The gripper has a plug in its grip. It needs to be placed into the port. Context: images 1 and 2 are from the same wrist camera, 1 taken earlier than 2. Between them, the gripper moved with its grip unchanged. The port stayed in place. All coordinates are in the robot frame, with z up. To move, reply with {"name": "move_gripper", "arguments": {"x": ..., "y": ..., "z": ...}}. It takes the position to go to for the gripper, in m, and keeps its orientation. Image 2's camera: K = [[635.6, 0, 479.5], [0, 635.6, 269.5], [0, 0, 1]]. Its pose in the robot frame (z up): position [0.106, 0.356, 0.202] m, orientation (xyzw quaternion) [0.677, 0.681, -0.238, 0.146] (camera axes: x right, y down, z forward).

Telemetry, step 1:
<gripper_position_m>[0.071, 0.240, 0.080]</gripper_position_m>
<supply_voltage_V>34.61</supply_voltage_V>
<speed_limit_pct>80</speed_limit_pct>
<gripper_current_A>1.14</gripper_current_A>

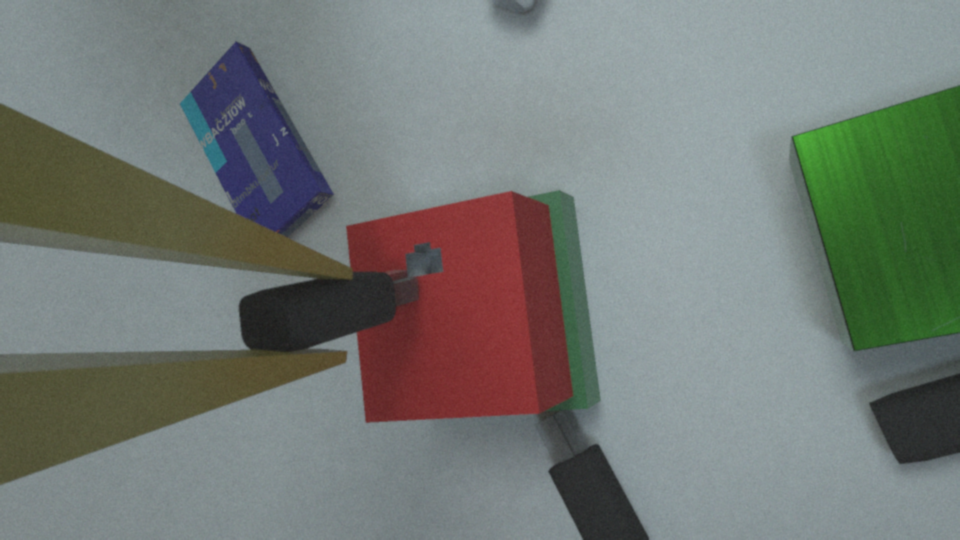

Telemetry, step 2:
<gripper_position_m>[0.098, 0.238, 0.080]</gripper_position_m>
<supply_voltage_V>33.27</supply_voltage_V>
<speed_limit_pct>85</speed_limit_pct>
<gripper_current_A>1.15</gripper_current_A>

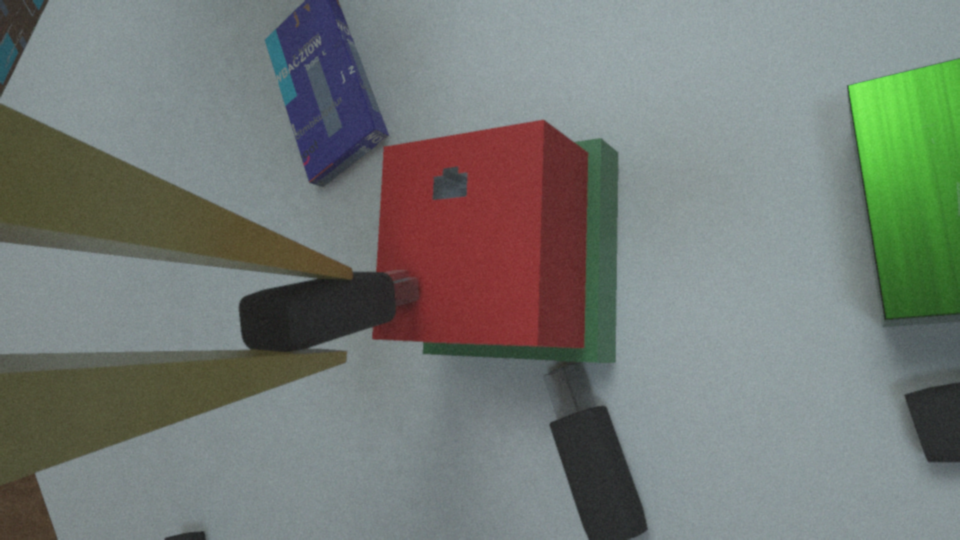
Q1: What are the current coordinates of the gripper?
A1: [0.098, 0.238, 0.080]
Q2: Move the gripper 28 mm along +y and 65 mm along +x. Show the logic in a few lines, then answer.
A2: Now at [0.098, 0.238, 0.080]
Move by [0.065, 0.028, 0.000]
x: 0.098 + 0.065 = 0.163
y: 0.238 + 0.028 = 0.266
z: 0.080 + 0.000 = 0.080
Answer: {"name": "move_gripper", "arguments": {"x": 0.163, "y": 0.266, "z": 0.080}}
